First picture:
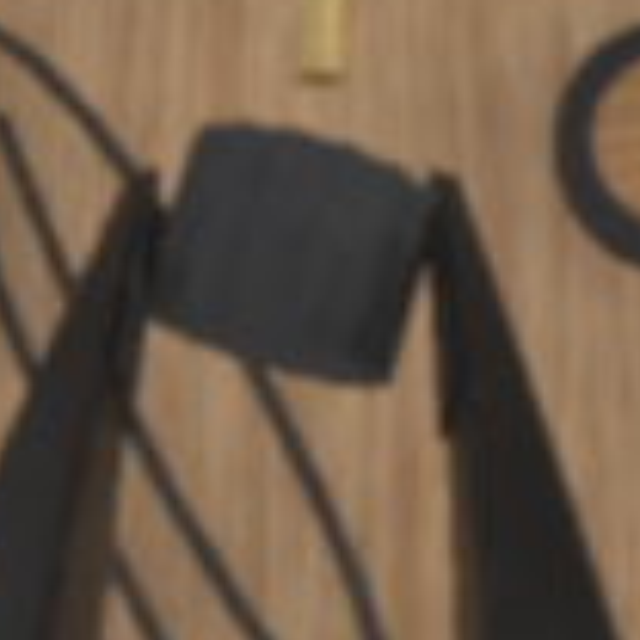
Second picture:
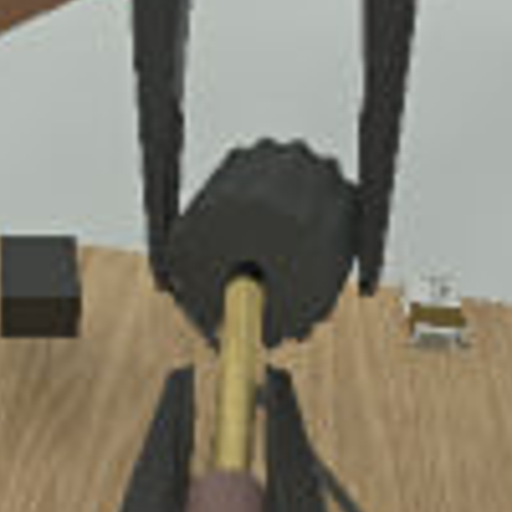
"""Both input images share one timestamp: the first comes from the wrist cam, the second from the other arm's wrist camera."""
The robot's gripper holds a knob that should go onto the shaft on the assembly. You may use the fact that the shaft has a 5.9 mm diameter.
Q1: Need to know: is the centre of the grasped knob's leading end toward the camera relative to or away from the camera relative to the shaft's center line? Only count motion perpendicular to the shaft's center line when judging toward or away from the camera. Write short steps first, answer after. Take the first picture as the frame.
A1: The first picture: leading end at [316, 173], shaft at [318, 79]
The second picture: leading end at [248, 275], shaft at [244, 293]
Let g be the gap along the axis, d the offset away from the first picture's camera, and s the offset to the right in the first picture
s ≈ 0.0 mm
In the first picture it looks 11.4 mm out along the axis: 0.93 g + 0.36 d = 11.4
In the second picture it looks 3.2 mm out along the axis: 0.57 g - 0.82 d - 0.08 s = 3.2
Solving: g = 10.8 mm, d = 3.6 mm
Answer: away
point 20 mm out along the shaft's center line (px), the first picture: [315, 239]
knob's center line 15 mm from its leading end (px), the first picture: [280, 290]
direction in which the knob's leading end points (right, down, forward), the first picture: [0.29, -0.93, 0.22]
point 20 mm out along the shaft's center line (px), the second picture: [250, 229]
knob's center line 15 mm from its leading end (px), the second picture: [274, 231]
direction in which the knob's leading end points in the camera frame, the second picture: [-0.31, 0.63, -0.71]
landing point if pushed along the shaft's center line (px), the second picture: [245, 312]
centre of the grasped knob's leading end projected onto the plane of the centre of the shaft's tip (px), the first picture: [318, 89]
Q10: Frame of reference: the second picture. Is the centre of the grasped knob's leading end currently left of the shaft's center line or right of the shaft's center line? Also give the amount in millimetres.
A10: right, 0.4 mm
